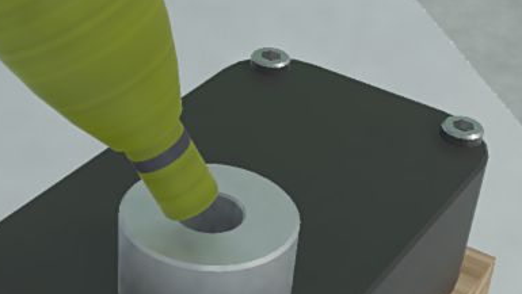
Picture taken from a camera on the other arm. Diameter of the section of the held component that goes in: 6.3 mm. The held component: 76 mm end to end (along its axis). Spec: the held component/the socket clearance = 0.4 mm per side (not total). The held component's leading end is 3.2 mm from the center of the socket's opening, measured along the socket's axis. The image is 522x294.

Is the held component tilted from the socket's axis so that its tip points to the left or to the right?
right
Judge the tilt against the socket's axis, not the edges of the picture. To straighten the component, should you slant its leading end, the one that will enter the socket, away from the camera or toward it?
away
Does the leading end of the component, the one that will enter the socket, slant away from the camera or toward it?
toward
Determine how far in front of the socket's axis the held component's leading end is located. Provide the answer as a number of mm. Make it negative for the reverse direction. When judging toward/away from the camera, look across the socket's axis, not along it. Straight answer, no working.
3
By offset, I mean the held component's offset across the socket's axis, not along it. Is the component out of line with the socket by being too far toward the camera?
Yes
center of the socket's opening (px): (210, 211)
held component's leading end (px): (192, 201)
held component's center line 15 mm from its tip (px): (119, 83)
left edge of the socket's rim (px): (176, 209)
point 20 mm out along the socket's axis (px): (222, 42)
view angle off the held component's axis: 62.9°
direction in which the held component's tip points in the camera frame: [0.44, 0.74, 0.51]
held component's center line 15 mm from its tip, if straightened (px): (199, 72)
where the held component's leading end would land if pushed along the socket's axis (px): (190, 226)
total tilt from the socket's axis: 30.7°
